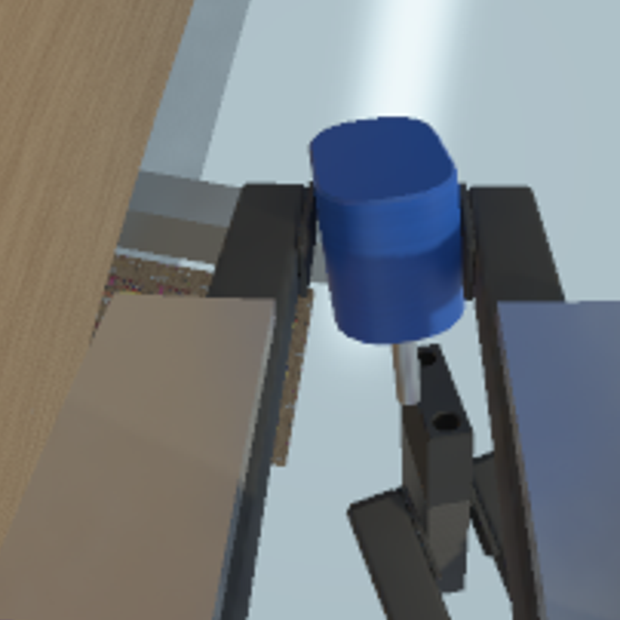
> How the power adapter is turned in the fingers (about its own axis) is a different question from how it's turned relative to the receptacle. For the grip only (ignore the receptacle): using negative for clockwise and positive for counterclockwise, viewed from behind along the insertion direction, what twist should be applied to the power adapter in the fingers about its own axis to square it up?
-9°
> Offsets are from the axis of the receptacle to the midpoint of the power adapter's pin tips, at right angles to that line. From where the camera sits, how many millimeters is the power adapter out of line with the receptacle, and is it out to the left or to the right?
6.4 mm, to the left
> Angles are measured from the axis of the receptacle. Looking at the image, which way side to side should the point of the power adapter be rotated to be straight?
Left
